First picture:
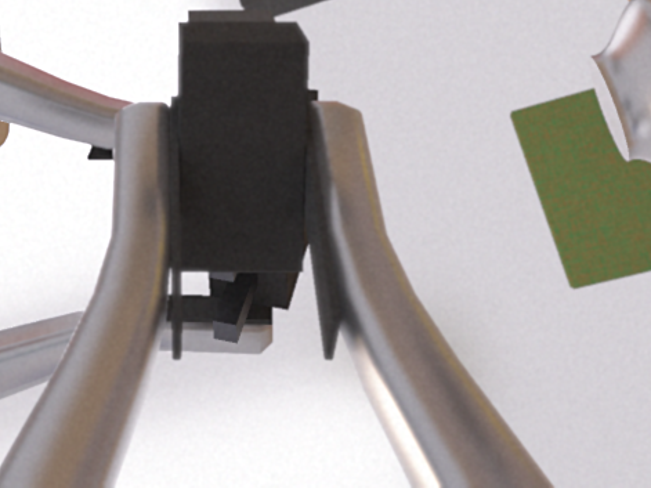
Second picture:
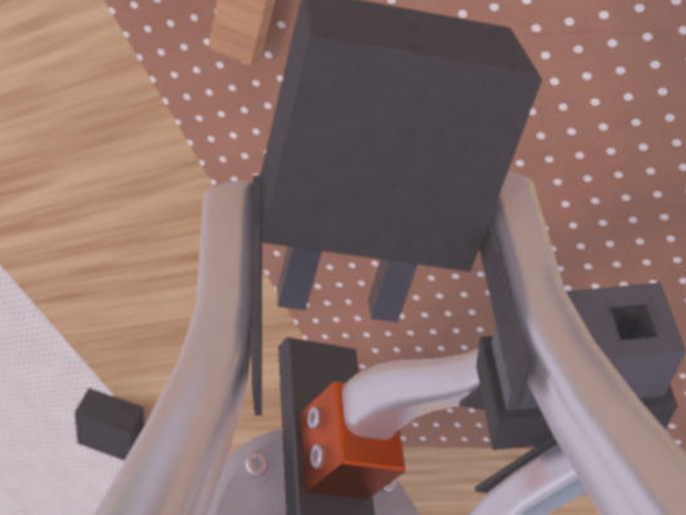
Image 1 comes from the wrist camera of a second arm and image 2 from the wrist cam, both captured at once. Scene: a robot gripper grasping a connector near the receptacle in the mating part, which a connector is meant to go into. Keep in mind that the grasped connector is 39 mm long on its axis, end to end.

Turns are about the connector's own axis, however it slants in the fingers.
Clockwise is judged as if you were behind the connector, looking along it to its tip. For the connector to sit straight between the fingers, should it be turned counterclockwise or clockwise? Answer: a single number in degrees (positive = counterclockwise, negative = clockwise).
-1.6

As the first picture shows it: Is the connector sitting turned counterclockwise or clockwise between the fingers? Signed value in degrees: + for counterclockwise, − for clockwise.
-1.6

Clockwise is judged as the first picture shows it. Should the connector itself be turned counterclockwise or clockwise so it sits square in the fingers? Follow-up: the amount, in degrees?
1.6° counterclockwise

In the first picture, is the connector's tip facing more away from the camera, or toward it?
Toward
